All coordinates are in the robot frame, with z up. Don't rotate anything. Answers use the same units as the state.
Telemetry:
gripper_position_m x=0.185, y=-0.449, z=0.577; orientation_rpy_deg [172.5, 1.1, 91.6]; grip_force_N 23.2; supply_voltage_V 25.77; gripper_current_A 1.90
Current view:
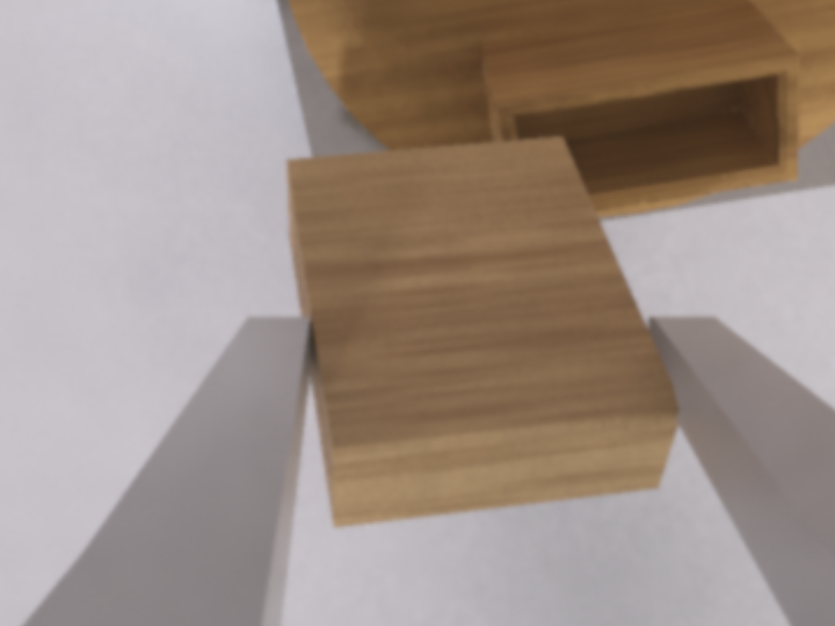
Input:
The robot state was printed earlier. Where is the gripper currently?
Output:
x=0.185, y=-0.449, z=0.577
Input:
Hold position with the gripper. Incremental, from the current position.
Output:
x=0.000, y=0.000, z=0.000
